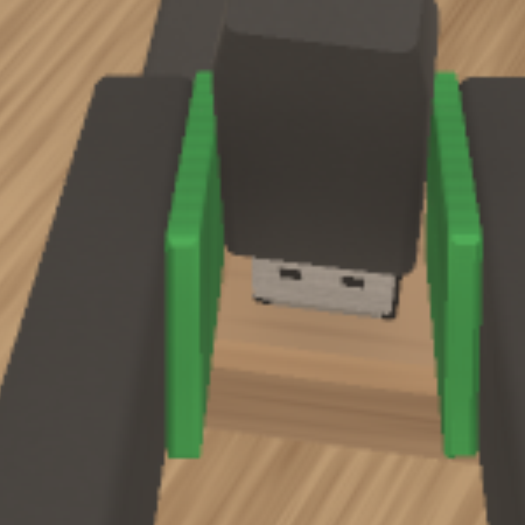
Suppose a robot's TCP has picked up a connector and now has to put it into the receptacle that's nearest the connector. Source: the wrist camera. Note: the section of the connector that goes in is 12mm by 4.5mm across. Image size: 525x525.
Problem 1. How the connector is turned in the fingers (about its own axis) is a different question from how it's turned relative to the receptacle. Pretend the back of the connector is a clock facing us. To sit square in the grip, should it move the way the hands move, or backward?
It should move backward, 8°.
